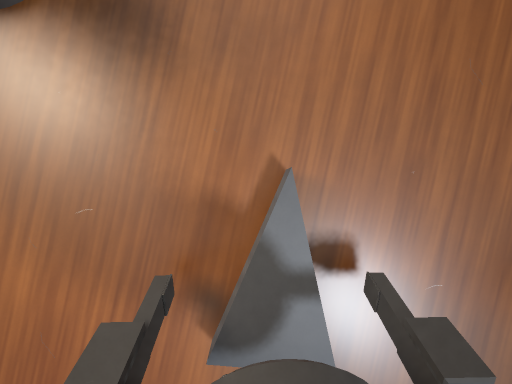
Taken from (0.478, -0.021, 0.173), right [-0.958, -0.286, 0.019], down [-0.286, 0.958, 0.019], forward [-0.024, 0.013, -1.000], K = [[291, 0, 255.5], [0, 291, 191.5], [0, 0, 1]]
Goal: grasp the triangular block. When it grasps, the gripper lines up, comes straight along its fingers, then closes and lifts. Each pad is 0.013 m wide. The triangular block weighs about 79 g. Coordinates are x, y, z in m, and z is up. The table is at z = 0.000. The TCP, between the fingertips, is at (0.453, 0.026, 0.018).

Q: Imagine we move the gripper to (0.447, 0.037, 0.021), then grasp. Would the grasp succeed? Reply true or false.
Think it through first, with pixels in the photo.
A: Open fingertips: (177, 309) and (372, 306)
Their height above the table: 0.021 m
Way in: clear.
The fingers overlap it by 0.006 m from their tips.
Width at the pads: 0.053 m
Once gripped, the pads press on it about 20° from head-on.
Weight: about 79 g
Center of mass: (276, 294)
The pads can hold that.
Answer: true
